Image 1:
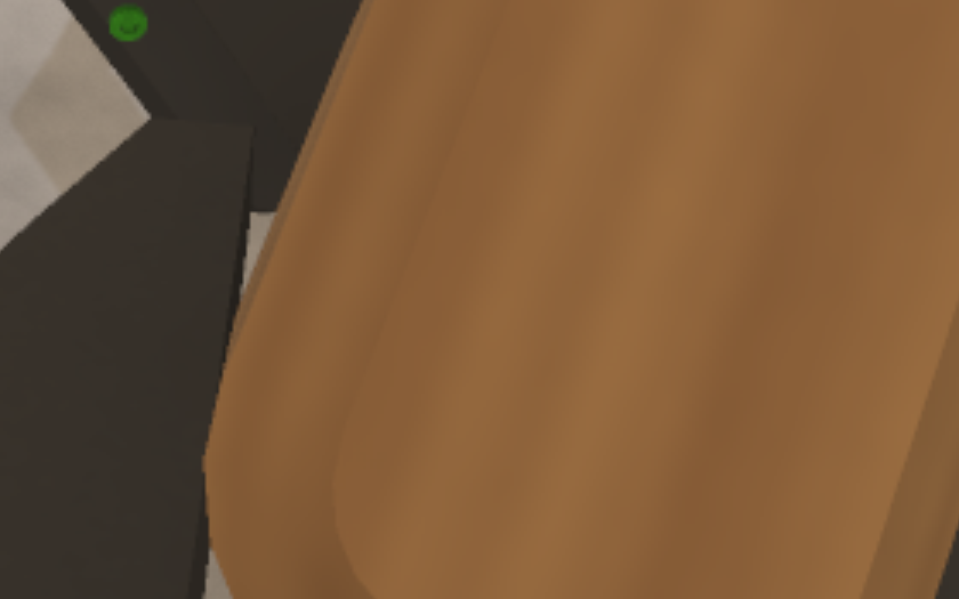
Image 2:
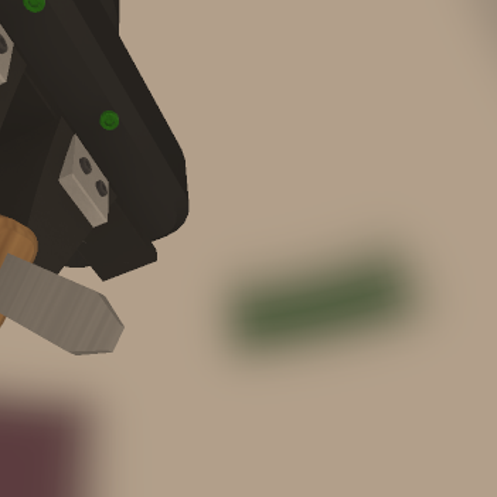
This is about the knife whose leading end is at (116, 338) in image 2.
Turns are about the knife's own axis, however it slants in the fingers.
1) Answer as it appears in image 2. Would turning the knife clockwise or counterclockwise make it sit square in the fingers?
clockwise
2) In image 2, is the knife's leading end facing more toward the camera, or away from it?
toward
